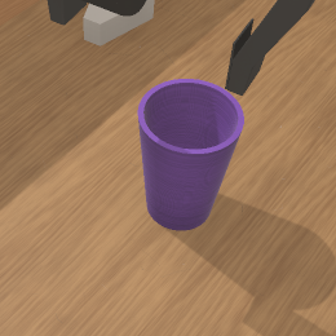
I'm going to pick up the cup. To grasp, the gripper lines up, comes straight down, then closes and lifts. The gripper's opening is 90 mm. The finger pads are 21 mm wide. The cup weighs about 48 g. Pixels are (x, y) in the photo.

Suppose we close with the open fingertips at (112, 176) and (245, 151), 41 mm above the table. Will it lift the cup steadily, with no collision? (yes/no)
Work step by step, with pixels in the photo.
Way in: clear.
The fingers overlap it by 45 mm from their tips.
Width at the pads: 58 mm
Once gripped, the pads press on it about 5° from head-on.
Weight: about 48 g
Center of mass: (184, 164), 2 mm horizontally from the middle of where it's gripped
The pads can hold that.
Answer: yes
